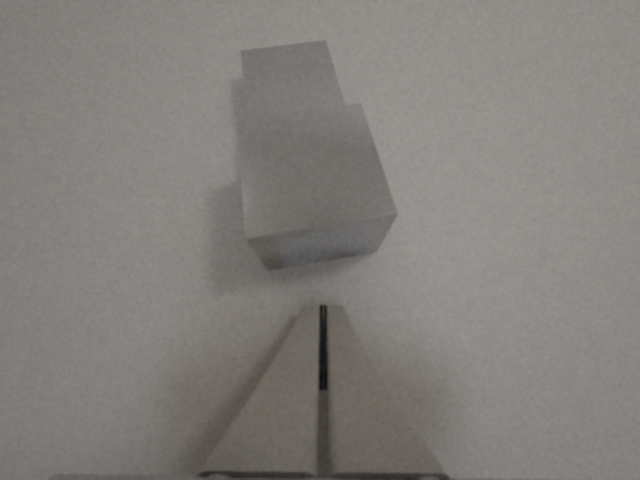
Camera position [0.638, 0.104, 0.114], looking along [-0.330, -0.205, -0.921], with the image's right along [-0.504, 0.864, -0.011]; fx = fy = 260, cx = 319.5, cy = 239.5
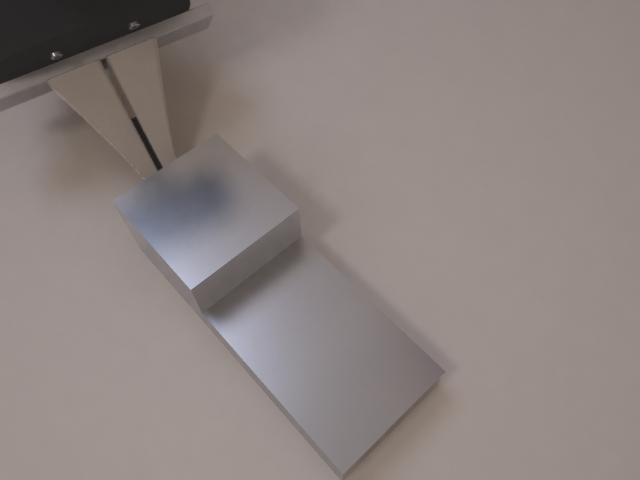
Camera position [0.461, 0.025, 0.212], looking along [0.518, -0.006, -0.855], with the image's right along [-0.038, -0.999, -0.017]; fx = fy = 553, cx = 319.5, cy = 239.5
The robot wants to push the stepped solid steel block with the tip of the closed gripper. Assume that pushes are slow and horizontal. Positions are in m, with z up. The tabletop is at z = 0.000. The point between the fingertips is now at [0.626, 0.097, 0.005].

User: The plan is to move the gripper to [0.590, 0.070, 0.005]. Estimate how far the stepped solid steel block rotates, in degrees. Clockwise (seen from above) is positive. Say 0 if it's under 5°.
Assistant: 0

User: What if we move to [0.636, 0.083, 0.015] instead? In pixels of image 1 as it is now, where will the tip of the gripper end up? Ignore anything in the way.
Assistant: [276, 316]

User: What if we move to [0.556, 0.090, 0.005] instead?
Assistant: [380, 181]
